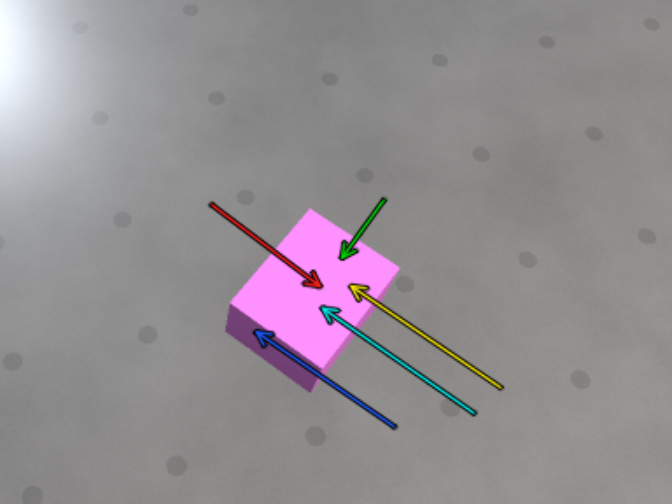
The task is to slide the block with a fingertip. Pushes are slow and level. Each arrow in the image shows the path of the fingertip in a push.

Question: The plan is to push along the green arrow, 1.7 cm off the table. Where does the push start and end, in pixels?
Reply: From (384, 199) to (342, 257)

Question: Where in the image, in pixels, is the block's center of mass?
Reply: (310, 300)

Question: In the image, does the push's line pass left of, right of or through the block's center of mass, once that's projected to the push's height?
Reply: Through it

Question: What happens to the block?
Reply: It slides along with almost no turn.
